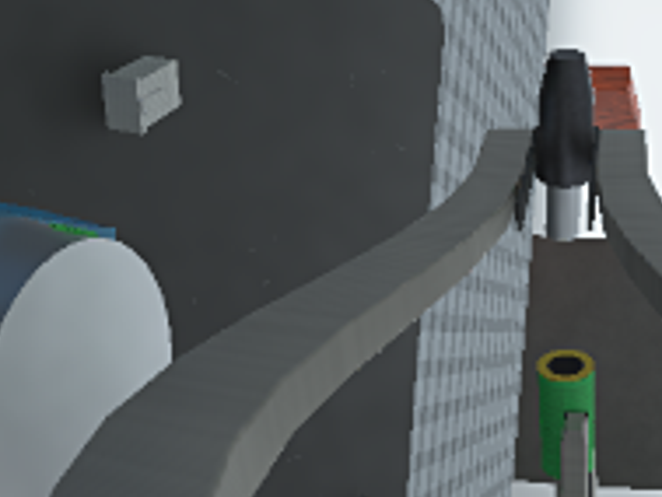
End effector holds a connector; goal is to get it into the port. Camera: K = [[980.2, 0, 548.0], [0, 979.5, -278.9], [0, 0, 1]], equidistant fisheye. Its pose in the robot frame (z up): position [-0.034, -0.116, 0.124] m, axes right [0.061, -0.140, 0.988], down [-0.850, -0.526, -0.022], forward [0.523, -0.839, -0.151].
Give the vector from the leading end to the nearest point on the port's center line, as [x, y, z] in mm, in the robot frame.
[-0.9, 1.6, 0.4]
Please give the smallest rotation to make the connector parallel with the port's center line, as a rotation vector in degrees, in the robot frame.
[-1, 2, 0]
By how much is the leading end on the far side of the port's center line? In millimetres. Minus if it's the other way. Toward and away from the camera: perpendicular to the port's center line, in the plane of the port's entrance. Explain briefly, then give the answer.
Leading end at (562, 236), port at (565, 365)
Gap along the axis ≈ 25.2 mm
Pushed straight in, it lands at (564, 359)
Its miss has a component of 6.2 px to the far side
Scale that way ≈ 3.29 px/mm
Offset = 6.2 / 3.29 = 1.9 mm
So: +1.9
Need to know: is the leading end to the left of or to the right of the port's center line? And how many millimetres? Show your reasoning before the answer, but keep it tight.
Leading end at (562, 236), port at (565, 365)
Gap along the axis ≈ 25.2 mm
Pushed straight in, it lands at (564, 359)
Its miss has a component of 0.8 px left
Scale that way ≈ 6.0 px/mm
Offset = 0.8 / 6.0 = 0.1 mm
So: 0.1 mm left
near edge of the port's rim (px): (566, 376)
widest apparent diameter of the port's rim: 38 px
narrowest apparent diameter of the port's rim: 21 px
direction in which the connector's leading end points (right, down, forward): [-0.02, 1.00, -0.02]
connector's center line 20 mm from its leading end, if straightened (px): (560, 125)
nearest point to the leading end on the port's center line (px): (563, 242)
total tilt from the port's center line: 2 degrees
